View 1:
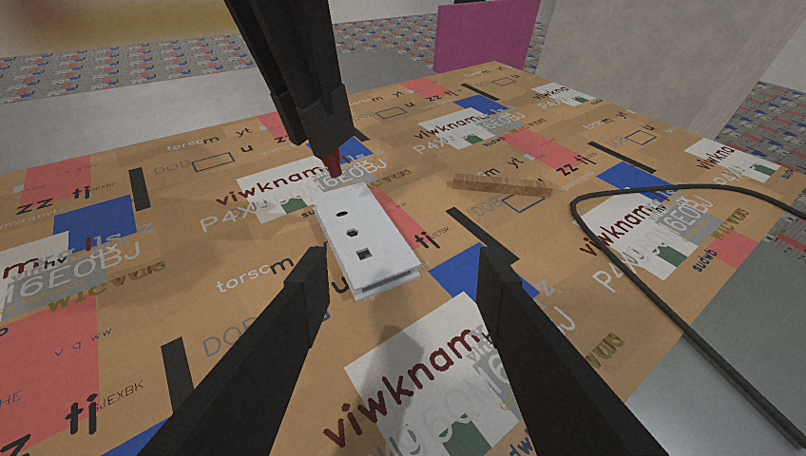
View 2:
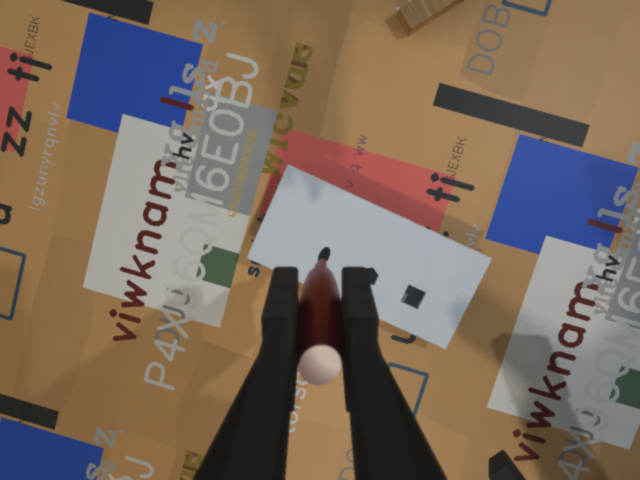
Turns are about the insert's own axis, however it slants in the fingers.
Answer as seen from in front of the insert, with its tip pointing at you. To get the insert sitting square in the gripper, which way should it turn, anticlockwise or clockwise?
clockwise
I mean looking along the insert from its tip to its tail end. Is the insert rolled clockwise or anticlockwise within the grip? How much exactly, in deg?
19 degrees anticlockwise
